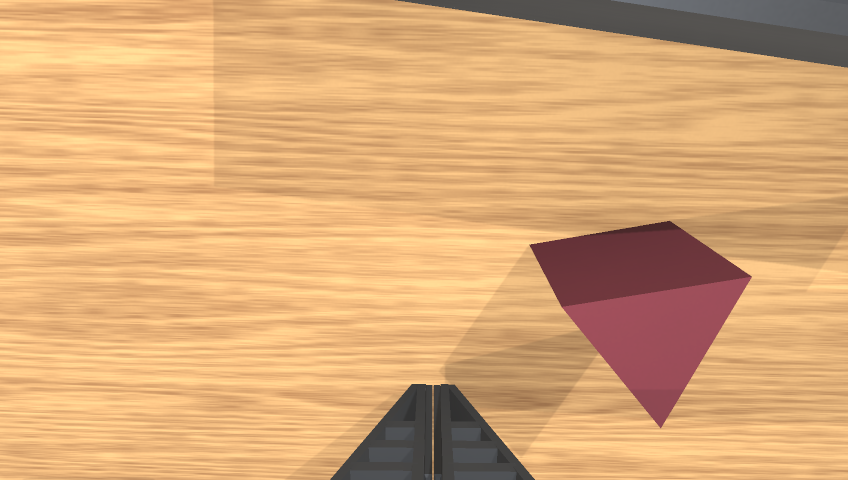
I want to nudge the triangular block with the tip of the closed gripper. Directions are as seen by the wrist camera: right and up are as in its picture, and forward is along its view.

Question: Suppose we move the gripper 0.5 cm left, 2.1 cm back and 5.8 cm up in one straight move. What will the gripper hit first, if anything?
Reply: Nothing
